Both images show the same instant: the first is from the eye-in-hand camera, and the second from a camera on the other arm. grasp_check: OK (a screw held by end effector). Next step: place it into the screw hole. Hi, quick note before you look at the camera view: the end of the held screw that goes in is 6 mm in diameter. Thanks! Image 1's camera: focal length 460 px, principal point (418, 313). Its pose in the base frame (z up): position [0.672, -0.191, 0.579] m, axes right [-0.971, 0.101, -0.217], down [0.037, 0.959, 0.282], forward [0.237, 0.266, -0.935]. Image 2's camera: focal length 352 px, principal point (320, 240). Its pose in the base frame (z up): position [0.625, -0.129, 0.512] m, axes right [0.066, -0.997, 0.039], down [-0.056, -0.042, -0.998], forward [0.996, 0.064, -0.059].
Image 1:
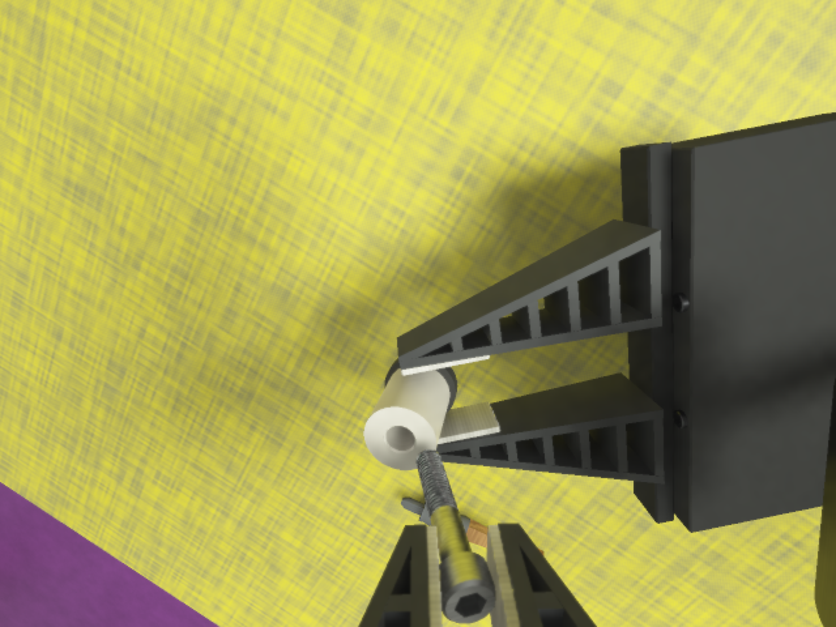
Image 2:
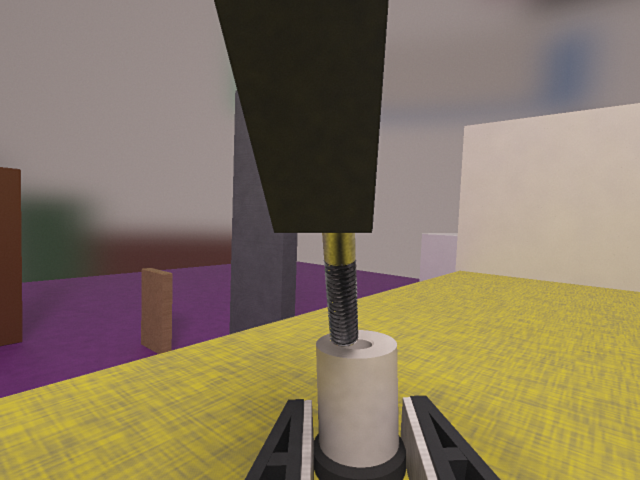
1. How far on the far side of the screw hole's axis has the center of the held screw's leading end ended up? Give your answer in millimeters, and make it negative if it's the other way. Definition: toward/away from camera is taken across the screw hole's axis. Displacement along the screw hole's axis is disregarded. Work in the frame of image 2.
-7.5
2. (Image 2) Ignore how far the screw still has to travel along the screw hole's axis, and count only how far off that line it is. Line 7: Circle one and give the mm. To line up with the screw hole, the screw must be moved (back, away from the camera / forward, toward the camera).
Back, away from the camera, 7.5 mm
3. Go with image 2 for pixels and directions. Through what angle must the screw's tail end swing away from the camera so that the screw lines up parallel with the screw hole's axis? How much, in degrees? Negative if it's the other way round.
21
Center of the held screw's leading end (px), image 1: (428, 459)
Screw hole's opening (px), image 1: (399, 439)
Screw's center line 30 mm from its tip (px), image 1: (459, 568)
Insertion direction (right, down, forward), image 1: [0.20, -0.35, 0.92]
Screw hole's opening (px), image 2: (356, 342)
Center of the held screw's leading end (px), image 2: (344, 337)
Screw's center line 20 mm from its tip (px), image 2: (339, 249)
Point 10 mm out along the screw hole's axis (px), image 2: (354, 298)
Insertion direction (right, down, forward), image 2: [0.03, 1.00, 0.06]
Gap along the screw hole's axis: 3.8 mm
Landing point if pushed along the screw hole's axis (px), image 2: (344, 355)
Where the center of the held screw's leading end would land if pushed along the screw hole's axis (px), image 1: (431, 449)
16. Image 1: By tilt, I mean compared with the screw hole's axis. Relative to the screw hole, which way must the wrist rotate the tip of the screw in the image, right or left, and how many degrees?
Right, 20 degrees
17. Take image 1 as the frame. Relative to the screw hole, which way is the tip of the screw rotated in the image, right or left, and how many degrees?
Left, 20 degrees
